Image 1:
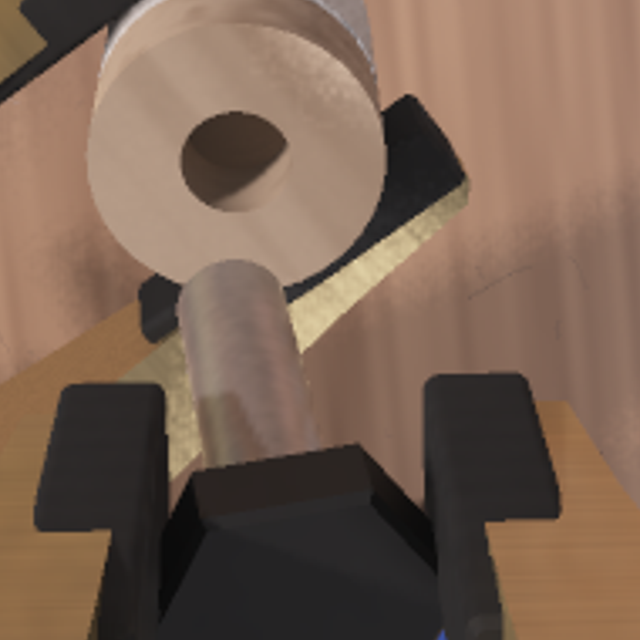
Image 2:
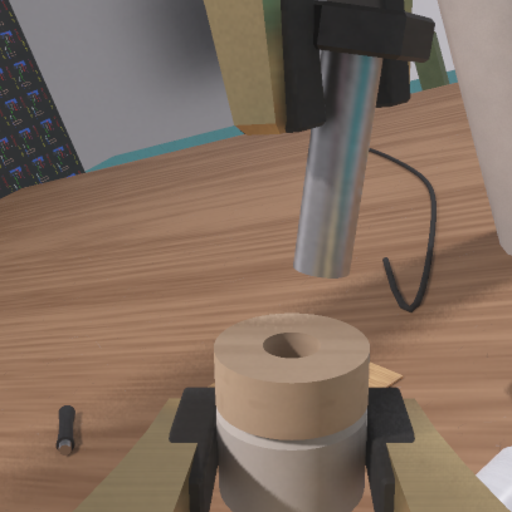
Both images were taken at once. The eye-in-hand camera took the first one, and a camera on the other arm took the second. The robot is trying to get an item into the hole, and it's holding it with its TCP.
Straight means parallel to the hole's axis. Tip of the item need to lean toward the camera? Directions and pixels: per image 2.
No

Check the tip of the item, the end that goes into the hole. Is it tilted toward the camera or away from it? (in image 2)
Toward the camera

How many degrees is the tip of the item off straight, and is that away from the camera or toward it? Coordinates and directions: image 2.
4°, toward the camera

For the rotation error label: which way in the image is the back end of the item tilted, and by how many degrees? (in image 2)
Right, 7°

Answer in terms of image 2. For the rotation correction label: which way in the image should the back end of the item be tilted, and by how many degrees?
Left, 7°

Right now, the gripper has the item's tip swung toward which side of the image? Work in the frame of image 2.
Left

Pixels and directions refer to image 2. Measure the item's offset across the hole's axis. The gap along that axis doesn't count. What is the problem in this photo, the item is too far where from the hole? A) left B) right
B

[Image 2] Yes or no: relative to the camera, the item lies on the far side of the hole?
No
